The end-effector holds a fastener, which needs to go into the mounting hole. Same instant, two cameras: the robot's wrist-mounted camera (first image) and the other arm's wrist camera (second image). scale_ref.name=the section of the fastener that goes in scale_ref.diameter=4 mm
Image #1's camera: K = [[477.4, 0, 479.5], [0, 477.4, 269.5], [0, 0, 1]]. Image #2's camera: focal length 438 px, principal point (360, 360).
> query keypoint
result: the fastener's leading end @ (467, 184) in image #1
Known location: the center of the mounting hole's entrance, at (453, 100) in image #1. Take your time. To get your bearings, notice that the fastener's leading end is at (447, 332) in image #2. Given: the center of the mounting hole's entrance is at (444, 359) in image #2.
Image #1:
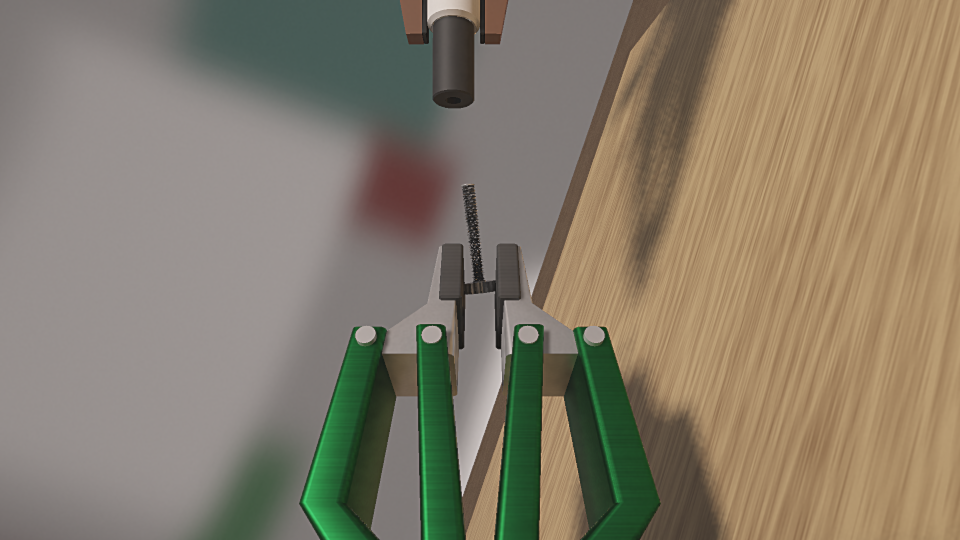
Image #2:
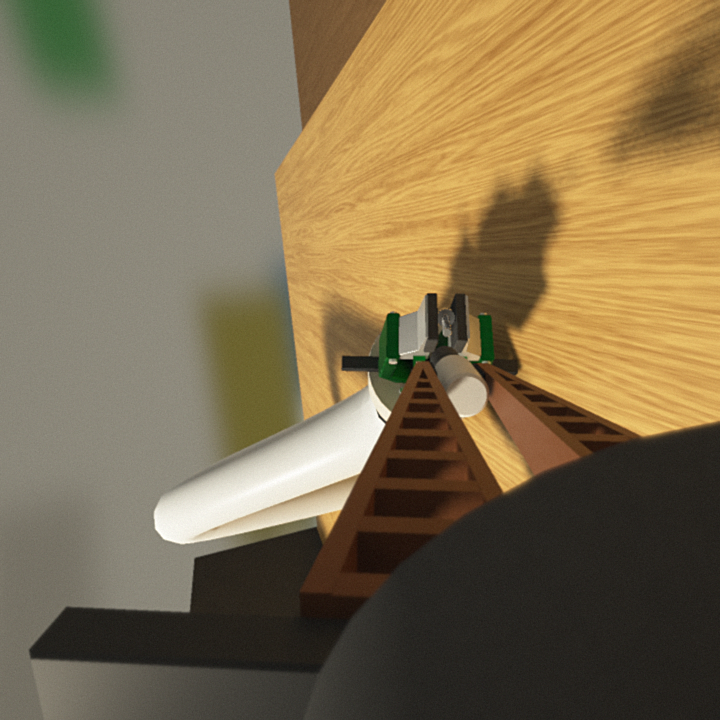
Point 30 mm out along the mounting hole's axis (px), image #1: (452, 207)
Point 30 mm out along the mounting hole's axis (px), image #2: (435, 343)
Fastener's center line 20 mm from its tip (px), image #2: (446, 321)
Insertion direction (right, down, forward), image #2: [-0.04, 0.25, -0.97]

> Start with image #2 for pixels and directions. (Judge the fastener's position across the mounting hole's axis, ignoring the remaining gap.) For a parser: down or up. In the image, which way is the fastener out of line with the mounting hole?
up
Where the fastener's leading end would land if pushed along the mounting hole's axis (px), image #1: (468, 111)
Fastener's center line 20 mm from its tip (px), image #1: (475, 253)

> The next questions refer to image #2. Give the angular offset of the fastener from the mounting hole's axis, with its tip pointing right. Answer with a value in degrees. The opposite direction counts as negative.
-7

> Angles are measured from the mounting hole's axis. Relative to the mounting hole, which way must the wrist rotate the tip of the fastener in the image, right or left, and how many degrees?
Right, 7 degrees
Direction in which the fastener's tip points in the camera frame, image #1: [-0.12, -0.99, -0.01]
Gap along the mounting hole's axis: 2.17 cm

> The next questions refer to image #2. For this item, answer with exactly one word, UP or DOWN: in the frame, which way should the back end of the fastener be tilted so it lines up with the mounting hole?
DOWN

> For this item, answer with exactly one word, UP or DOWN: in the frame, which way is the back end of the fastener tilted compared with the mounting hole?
UP
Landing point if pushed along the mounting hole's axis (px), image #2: (455, 342)

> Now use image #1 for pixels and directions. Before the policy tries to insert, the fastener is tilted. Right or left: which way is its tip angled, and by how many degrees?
Left, 7 degrees

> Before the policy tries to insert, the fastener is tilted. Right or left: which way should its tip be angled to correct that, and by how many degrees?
Right, 7 degrees
